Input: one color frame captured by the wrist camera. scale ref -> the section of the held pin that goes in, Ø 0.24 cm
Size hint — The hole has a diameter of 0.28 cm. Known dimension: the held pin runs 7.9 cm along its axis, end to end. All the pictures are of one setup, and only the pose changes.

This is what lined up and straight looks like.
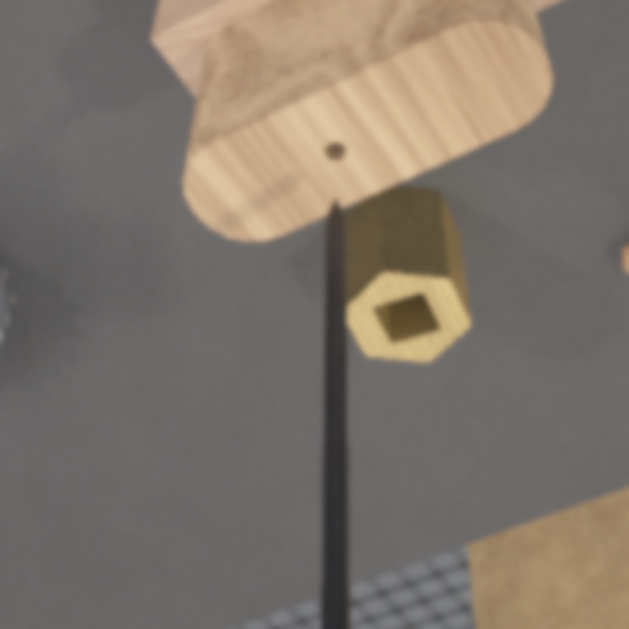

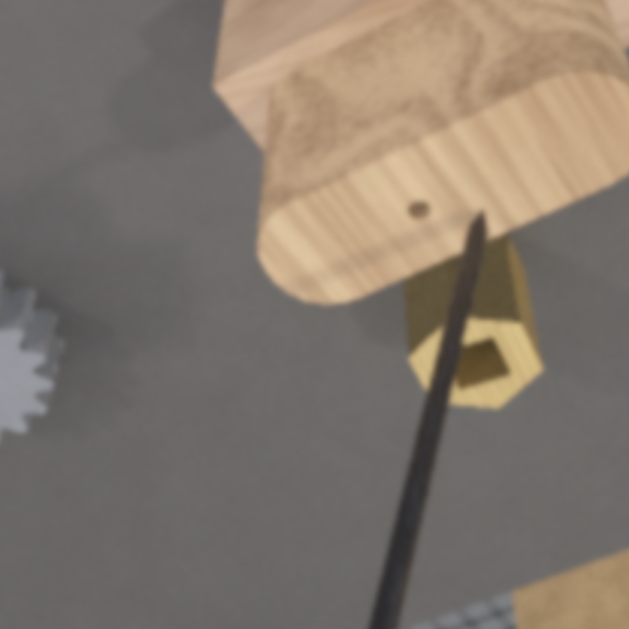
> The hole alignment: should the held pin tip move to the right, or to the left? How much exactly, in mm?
Left, 7.3 mm
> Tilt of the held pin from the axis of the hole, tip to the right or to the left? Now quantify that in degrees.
Right, 14°
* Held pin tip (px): [482, 210]
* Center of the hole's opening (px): [419, 210]

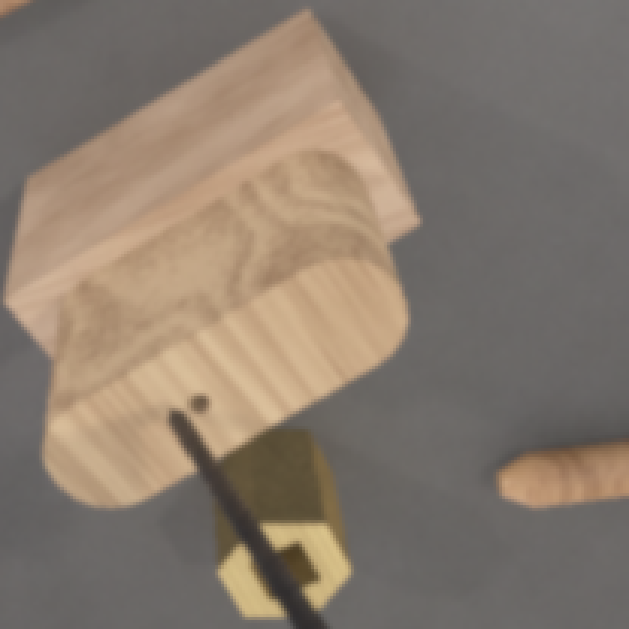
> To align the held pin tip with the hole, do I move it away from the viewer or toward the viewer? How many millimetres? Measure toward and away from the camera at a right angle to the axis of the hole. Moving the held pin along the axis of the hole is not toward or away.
Toward, 0.3 mm
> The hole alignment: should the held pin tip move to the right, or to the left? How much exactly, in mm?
Right, 3.3 mm
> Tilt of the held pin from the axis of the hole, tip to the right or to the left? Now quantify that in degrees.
Left, 12°
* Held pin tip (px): [171, 410]
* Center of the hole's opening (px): [199, 404]

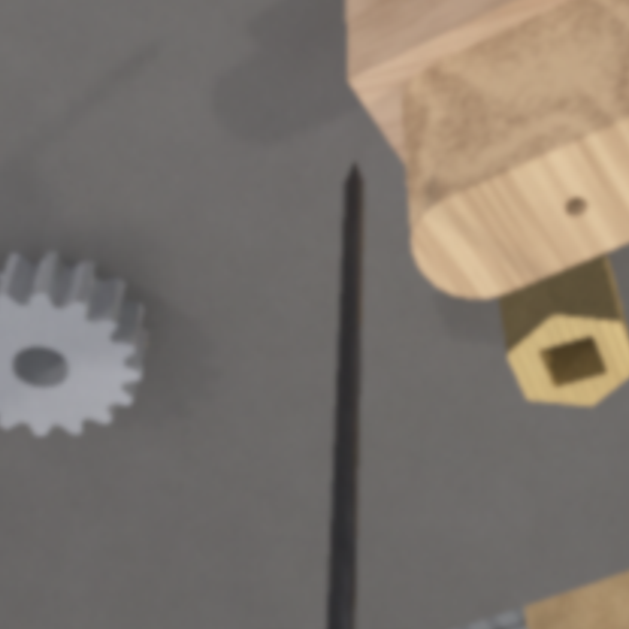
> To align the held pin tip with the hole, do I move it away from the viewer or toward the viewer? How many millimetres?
Away, 10.7 mm
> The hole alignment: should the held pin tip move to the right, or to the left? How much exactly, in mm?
Right, 24.5 mm
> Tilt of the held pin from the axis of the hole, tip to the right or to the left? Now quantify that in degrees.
Right, 3°
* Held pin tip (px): [355, 162]
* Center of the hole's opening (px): [576, 206]

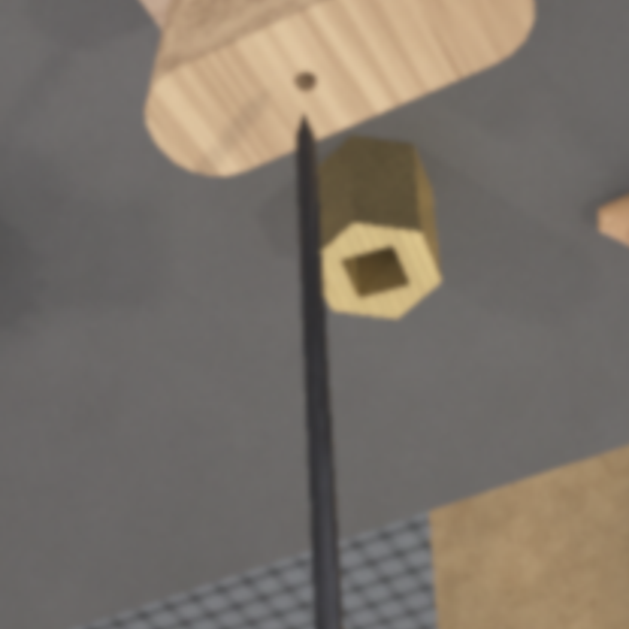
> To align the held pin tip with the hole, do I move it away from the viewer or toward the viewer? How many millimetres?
Away, 2.1 mm
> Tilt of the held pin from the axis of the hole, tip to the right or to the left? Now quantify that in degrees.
Left, 4°
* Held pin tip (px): [304, 114]
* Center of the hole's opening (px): [305, 81]

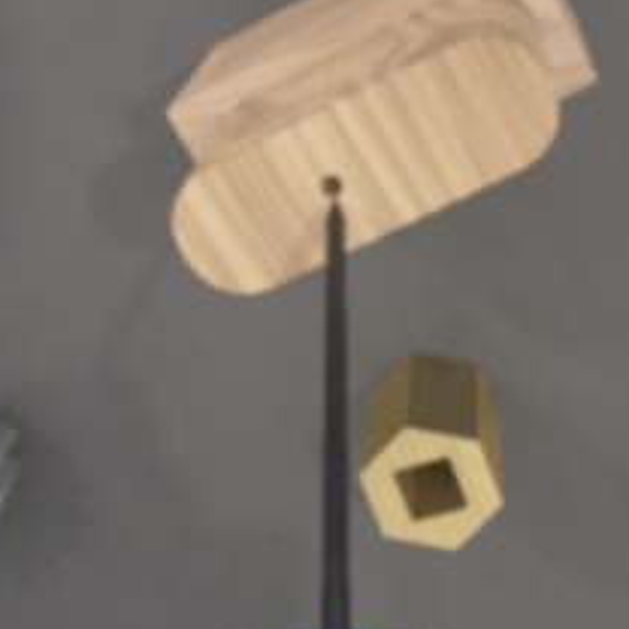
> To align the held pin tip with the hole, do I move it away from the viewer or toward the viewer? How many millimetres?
Toward, 1.2 mm
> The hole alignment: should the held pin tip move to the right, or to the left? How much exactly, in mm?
Left, 0.8 mm
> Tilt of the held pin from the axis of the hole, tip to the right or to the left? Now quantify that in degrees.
Left, 9°
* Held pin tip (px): [335, 199]
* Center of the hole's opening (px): [331, 186]
